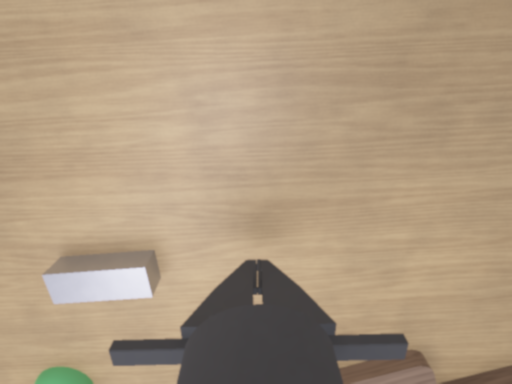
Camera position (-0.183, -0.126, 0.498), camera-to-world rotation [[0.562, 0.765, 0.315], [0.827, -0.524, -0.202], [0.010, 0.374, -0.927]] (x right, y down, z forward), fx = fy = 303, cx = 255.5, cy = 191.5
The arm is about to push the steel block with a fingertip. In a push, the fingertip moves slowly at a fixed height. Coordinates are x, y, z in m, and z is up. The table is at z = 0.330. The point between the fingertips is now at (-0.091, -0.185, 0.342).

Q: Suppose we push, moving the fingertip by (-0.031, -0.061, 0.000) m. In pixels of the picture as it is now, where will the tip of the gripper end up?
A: (147, 273)

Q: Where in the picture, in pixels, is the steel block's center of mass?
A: (105, 276)

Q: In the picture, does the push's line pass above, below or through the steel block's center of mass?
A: Through it

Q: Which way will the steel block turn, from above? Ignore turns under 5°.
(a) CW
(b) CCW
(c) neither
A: c
